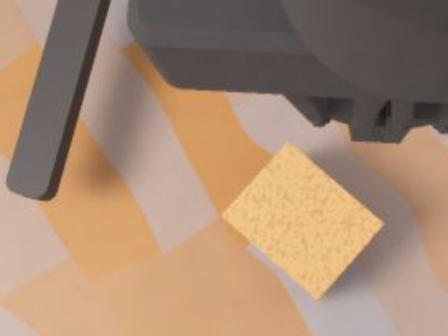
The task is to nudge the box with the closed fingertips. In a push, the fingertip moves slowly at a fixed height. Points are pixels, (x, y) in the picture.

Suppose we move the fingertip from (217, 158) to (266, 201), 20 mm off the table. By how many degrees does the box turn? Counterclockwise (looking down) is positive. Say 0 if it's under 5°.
0
